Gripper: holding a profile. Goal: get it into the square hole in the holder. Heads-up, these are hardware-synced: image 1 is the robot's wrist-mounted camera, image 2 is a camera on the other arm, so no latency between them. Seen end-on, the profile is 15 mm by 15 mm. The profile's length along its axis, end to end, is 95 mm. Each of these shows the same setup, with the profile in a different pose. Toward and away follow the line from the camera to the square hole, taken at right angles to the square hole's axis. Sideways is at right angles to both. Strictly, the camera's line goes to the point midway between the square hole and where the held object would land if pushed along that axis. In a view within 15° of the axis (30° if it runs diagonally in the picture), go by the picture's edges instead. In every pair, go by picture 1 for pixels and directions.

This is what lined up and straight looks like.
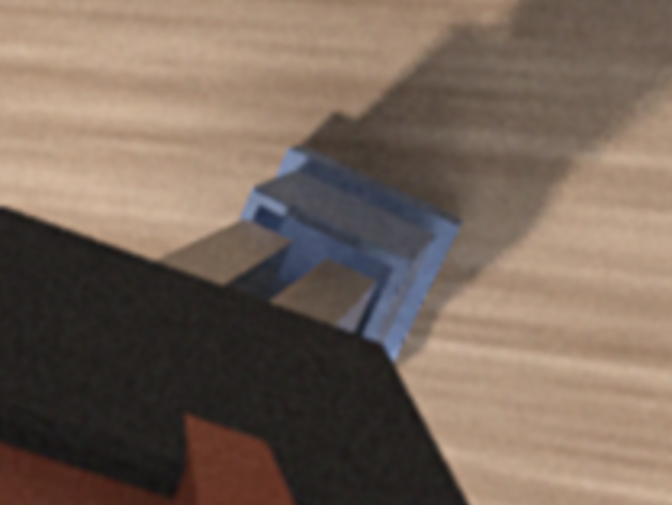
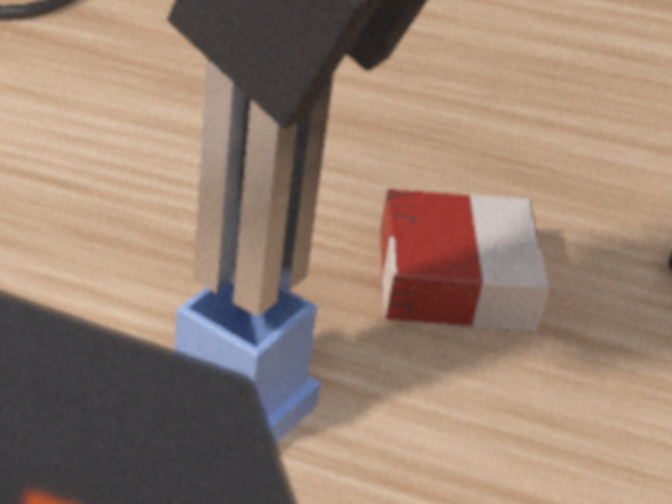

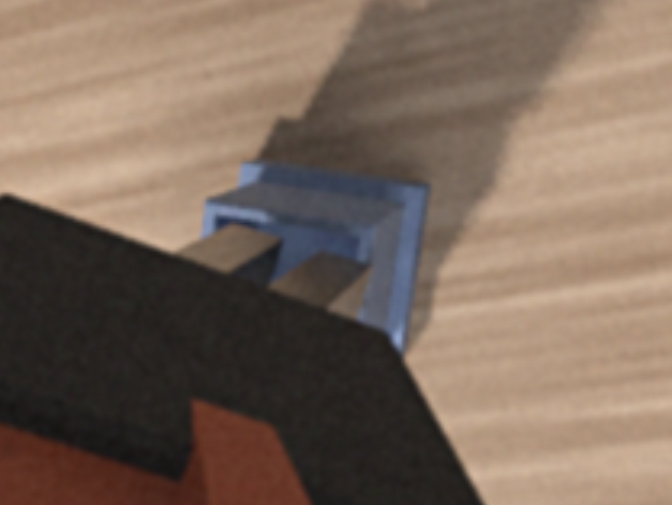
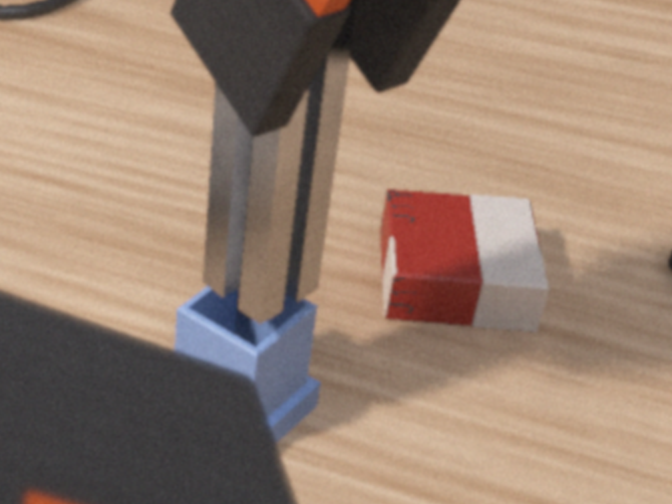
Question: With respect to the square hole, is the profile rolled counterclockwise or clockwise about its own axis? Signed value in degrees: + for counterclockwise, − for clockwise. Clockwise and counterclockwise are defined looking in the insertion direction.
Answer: -8
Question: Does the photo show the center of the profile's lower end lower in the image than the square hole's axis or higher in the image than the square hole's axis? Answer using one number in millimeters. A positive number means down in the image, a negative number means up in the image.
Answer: 0
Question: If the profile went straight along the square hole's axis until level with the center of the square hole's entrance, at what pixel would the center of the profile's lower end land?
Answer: (298, 301)
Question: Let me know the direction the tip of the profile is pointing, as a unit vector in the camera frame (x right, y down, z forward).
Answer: [0.32, -0.21, 0.92]
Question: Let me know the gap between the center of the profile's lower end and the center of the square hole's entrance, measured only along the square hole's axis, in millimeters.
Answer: 6

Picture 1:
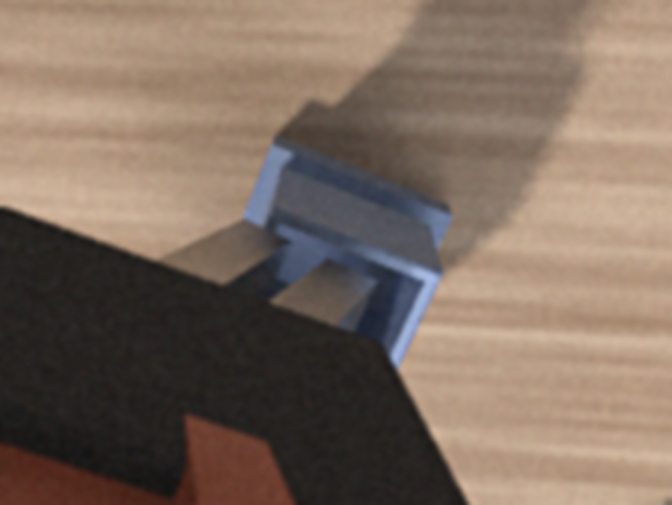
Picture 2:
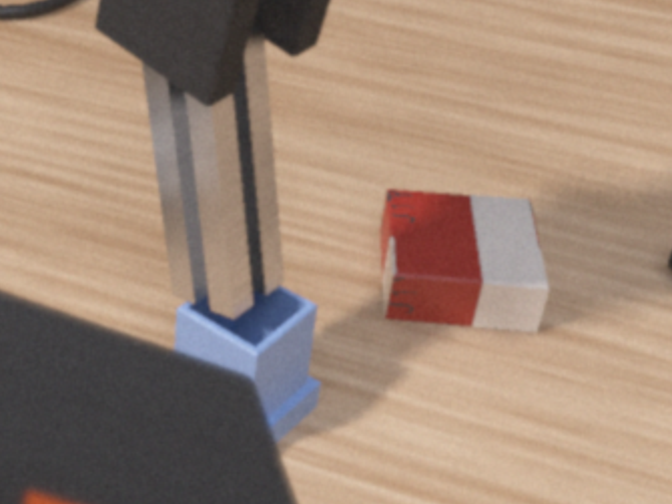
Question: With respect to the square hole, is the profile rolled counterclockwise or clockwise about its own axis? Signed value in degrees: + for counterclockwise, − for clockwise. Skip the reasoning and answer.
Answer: -1
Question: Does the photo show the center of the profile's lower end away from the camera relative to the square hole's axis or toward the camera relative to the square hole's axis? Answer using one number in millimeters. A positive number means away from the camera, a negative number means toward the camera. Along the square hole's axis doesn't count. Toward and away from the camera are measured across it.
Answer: -1
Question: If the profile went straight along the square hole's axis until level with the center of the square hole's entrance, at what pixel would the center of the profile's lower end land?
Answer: (281, 308)
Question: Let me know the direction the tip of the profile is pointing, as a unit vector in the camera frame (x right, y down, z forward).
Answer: [0.31, -0.21, 0.93]
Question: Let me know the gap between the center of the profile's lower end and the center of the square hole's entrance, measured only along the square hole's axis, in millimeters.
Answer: 2

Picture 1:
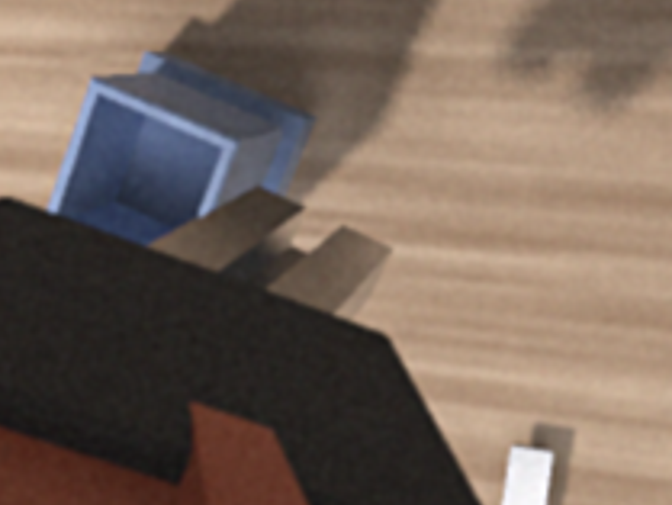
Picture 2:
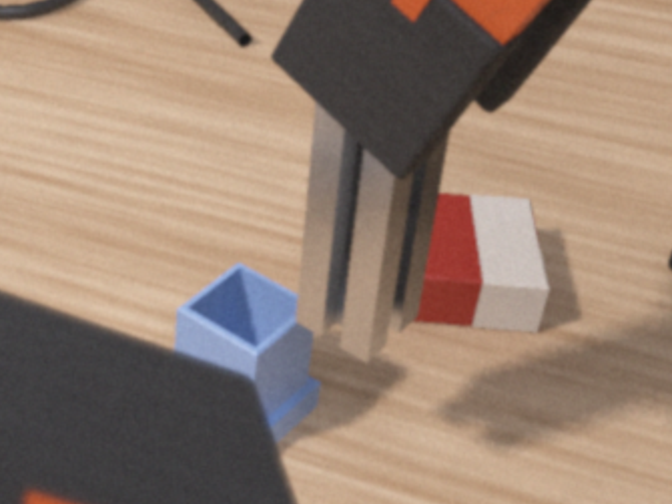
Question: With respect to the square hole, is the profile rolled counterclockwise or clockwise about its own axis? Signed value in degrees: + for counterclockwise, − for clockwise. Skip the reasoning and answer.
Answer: -1
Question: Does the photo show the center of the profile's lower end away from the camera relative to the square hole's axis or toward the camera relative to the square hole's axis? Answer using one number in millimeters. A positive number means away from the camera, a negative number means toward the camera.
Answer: -15
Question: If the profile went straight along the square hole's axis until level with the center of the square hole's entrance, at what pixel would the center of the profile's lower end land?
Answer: (317, 264)
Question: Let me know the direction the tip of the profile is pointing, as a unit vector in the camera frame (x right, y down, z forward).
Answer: [0.33, -0.26, 0.90]
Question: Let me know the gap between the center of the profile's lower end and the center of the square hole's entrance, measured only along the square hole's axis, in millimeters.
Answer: 10

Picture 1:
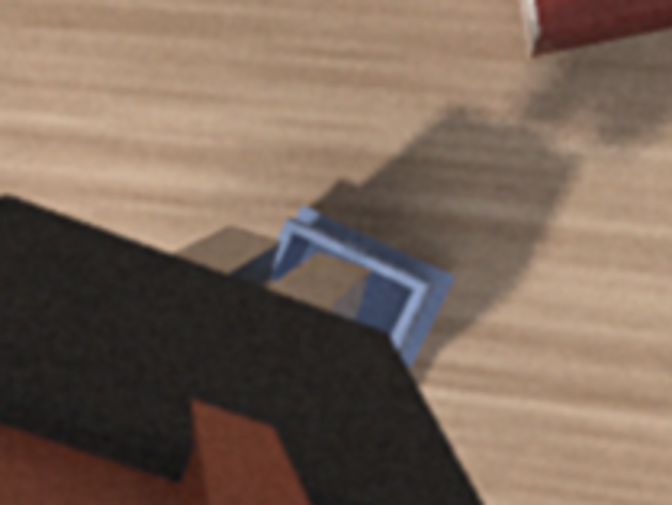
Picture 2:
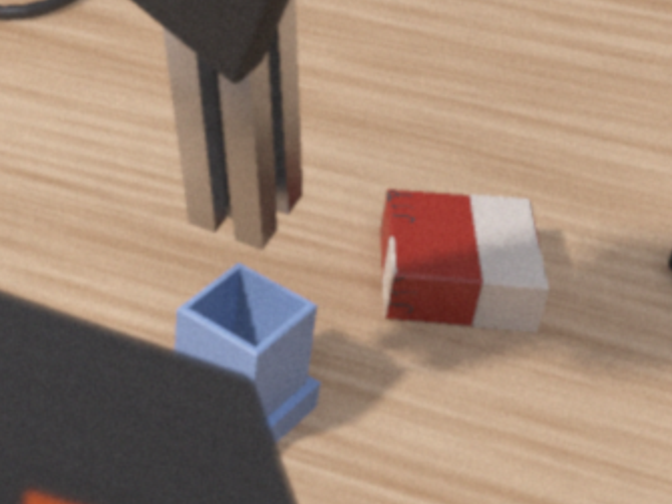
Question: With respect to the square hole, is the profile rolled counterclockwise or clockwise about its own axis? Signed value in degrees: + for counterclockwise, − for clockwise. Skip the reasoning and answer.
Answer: 8
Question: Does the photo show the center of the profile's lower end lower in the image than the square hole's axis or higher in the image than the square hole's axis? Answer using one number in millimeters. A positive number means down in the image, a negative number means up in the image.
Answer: -1
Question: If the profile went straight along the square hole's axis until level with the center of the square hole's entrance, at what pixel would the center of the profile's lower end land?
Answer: (306, 311)
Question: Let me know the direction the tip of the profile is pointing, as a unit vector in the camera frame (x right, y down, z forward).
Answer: [0.31, -0.21, 0.93]
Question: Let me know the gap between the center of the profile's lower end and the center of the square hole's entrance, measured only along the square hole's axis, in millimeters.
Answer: 22
